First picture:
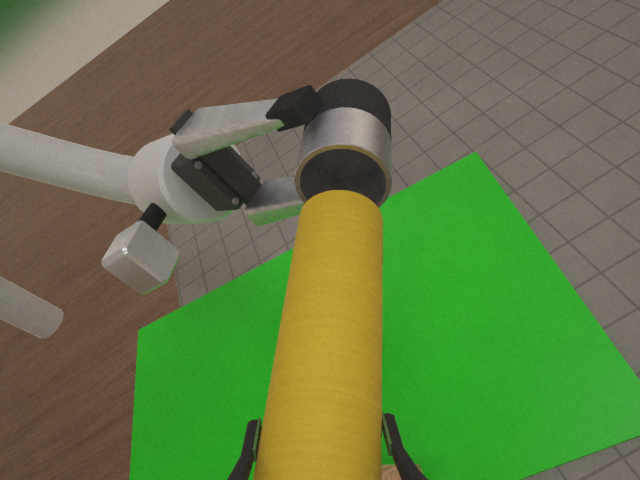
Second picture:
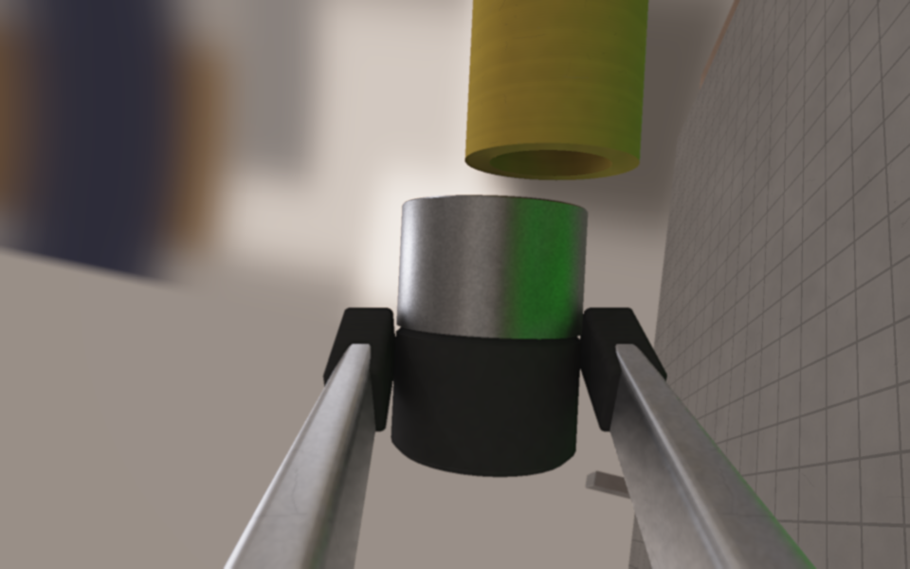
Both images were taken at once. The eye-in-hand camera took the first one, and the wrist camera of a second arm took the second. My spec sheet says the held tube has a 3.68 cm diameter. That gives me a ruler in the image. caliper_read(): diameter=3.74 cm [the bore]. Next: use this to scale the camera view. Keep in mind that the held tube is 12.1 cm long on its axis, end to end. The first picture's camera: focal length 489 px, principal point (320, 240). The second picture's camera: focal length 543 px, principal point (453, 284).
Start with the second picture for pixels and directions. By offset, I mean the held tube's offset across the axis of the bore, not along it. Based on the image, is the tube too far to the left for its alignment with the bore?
No

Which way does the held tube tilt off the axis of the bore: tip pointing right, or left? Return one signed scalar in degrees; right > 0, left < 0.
0

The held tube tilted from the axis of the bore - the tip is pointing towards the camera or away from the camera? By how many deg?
0°

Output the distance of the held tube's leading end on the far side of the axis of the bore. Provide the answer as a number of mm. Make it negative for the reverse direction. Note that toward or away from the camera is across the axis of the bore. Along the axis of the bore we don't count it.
-6.8

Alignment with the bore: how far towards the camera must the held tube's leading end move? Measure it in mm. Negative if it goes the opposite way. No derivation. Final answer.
-6.8
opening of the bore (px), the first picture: (342, 184)
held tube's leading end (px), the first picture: (340, 221)
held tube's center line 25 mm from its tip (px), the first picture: (336, 264)
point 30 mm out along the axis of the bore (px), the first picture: (338, 233)
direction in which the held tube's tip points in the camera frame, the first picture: [0.09, -0.72, 0.69]
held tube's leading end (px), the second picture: (549, 164)
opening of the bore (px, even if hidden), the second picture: (493, 209)
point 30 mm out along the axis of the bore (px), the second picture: (500, 78)
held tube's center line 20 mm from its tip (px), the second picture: (554, 71)
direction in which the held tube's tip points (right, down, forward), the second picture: [-0.05, 1.00, 0.01]
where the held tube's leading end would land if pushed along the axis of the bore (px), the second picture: (547, 206)
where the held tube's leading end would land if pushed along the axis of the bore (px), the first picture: (342, 207)

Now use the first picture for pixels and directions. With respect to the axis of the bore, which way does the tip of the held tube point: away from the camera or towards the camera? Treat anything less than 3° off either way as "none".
none

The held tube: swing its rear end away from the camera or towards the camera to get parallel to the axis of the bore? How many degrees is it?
0°
